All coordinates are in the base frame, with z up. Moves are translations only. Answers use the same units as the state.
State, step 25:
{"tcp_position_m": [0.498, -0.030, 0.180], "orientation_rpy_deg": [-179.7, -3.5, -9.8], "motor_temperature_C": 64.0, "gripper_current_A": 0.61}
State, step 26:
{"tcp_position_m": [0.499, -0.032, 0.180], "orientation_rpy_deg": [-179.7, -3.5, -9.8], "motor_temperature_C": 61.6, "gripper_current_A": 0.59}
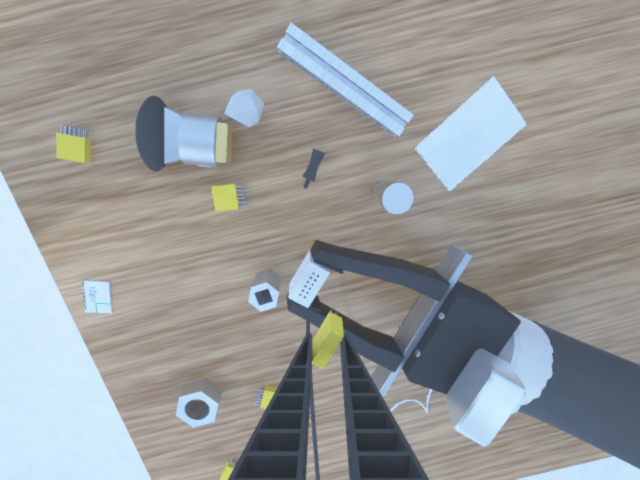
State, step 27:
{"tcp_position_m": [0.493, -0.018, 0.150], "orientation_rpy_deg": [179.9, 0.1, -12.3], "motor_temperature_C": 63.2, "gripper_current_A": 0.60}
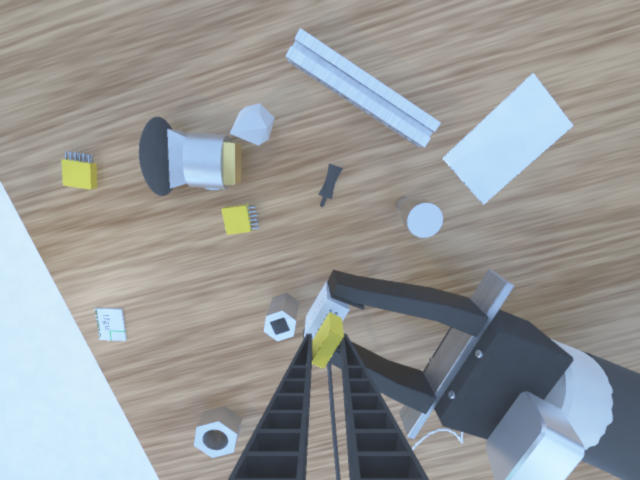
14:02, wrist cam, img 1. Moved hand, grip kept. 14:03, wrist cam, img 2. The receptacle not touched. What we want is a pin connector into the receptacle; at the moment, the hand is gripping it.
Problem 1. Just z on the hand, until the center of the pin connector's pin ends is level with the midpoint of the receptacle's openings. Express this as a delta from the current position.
[0.000, 0.000, 0.000]
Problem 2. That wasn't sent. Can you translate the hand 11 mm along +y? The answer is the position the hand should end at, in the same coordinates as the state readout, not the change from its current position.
[0.493, -0.007, 0.150]
